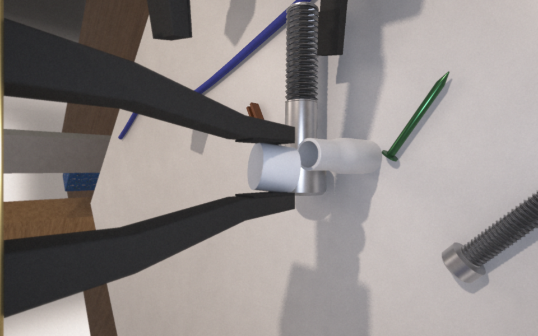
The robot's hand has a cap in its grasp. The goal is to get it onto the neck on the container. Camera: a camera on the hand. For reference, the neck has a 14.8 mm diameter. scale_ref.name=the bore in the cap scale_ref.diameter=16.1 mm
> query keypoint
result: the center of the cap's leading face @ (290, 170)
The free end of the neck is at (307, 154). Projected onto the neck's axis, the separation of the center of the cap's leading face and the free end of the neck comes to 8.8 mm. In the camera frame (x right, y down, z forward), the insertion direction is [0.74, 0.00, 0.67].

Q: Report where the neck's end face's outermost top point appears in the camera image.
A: (308, 137)
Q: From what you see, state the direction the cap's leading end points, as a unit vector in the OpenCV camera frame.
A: [0.93, 0.11, 0.36]
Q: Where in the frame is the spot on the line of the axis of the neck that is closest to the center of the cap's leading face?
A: (294, 153)
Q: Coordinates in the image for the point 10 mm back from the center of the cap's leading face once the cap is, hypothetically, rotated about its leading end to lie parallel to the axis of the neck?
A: (273, 170)
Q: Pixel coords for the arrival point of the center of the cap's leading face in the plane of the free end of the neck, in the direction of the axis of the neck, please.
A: (304, 170)
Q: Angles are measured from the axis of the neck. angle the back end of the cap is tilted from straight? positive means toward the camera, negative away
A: -21°
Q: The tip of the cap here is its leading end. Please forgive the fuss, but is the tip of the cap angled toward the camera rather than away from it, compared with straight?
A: Yes
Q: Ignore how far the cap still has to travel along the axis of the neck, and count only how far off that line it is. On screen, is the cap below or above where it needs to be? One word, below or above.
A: below
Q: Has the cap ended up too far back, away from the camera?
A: Yes
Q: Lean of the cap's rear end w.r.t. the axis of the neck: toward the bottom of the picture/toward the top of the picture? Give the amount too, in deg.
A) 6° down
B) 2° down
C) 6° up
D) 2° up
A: C
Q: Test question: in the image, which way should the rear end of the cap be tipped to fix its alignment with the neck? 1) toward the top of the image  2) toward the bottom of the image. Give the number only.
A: 2
